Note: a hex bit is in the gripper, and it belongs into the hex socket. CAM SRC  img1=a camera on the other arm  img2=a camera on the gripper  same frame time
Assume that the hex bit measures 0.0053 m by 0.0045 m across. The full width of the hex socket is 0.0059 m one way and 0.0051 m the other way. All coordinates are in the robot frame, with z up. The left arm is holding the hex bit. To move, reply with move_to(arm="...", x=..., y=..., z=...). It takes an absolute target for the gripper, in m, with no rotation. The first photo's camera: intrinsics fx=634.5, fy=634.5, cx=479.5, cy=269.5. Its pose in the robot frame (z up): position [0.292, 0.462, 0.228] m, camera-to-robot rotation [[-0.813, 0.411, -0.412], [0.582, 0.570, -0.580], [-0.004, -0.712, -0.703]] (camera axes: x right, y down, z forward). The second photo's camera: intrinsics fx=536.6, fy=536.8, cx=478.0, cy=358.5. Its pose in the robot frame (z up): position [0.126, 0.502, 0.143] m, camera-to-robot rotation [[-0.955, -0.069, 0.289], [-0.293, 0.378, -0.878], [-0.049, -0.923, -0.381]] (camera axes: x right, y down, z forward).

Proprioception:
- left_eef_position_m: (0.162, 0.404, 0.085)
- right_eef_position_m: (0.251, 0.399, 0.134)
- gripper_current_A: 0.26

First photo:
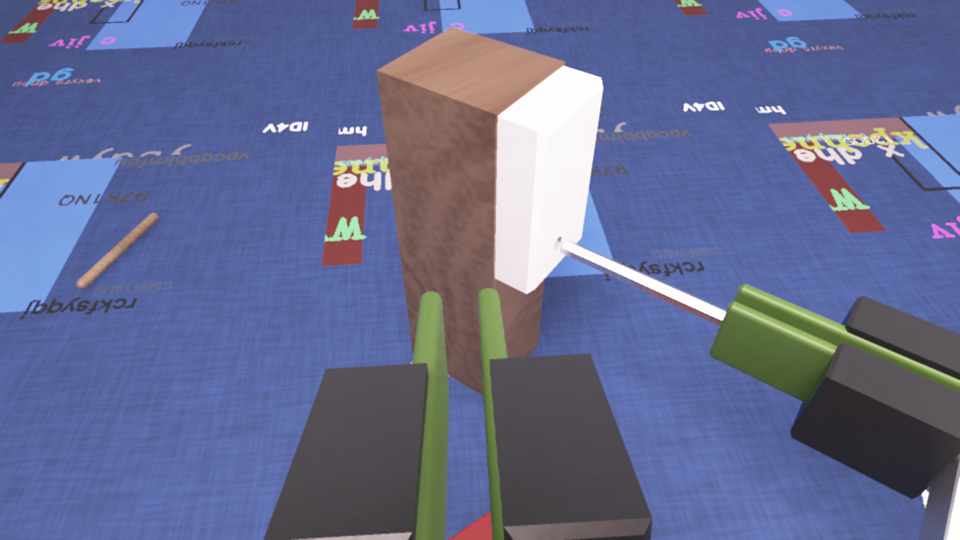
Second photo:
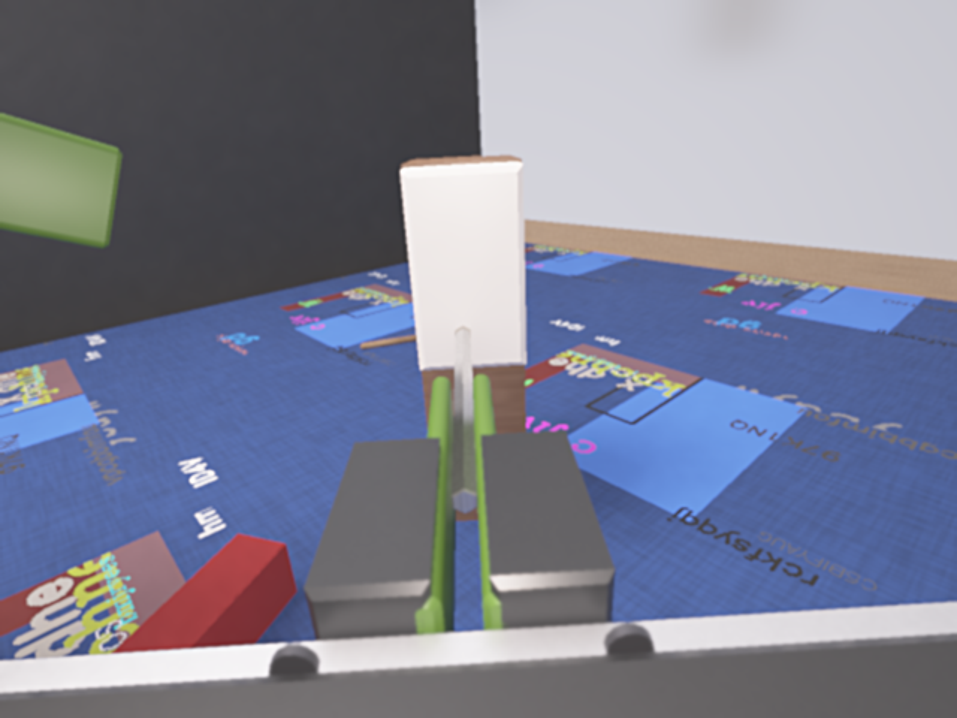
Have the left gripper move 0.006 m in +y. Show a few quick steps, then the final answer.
Now at (0.162, 0.404, 0.085)
Move by (0.000, 0.006, 0.000)
x: 0.162 + 0.000 = 0.162
y: 0.404 + 0.006 = 0.410
z: 0.085 + 0.000 = 0.085
Final answer: move_to(arm="left", x=0.162, y=0.410, z=0.085)
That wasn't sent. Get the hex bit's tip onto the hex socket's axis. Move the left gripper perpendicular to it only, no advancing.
move_to(arm="left", x=0.162, y=0.404, z=0.085)
